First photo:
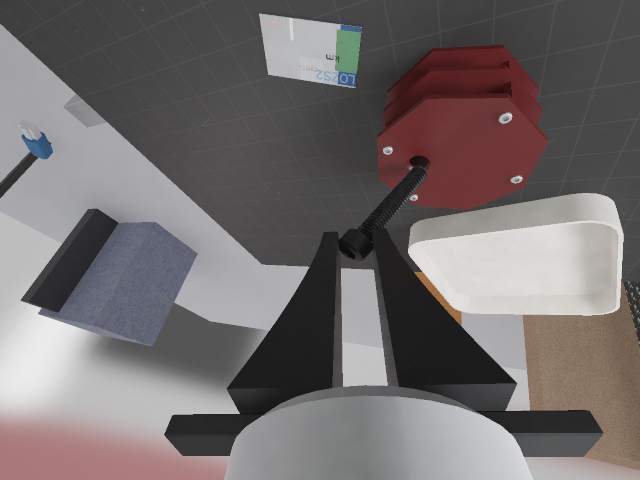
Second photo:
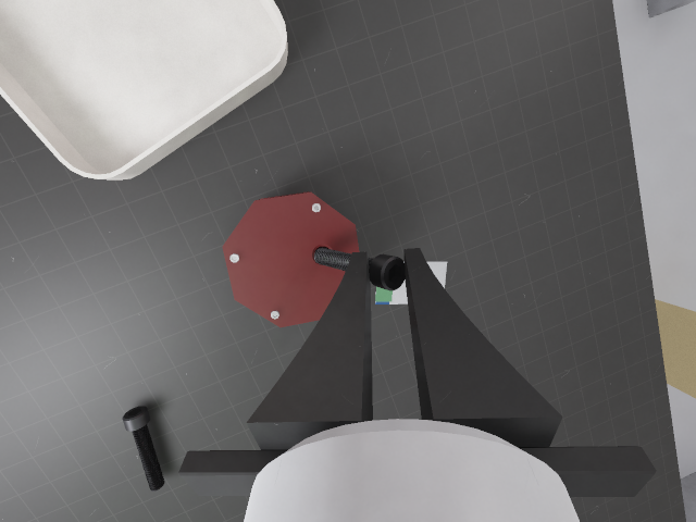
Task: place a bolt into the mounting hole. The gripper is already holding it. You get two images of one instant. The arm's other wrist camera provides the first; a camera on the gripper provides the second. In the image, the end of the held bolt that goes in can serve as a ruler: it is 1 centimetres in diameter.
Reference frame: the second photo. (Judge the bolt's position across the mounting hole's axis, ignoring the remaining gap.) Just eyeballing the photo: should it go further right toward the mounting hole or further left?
It should go further right.
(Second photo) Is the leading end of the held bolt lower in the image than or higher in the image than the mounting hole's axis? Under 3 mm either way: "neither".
neither
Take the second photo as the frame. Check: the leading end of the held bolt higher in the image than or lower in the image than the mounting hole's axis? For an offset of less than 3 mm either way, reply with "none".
none
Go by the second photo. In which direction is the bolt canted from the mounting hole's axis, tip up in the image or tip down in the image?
Down
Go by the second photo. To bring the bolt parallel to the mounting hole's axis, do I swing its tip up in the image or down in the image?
Up
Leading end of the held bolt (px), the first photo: (420, 172)
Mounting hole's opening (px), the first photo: (418, 164)
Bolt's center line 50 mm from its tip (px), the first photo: (365, 233)
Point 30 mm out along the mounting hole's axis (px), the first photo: (413, 206)
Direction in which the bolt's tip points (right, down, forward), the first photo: [0.65, -0.68, 0.34]
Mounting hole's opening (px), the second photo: (323, 254)
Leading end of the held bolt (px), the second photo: (320, 255)
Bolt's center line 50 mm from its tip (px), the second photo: (375, 269)
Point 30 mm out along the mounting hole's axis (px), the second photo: (327, 265)
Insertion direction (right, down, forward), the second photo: [-0.15, -0.20, 0.97]
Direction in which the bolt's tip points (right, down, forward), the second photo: [-0.59, -0.13, 0.80]
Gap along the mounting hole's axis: 5.2 mm
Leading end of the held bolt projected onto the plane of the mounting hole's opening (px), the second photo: (320, 254)
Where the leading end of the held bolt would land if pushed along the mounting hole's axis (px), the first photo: (421, 165)
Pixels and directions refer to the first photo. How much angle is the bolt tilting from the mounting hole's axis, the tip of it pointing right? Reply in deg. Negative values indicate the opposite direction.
27
